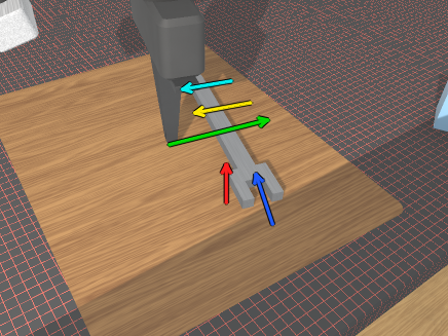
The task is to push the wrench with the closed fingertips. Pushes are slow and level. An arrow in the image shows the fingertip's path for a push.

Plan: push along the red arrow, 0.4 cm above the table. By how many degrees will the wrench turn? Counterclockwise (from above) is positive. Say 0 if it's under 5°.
0
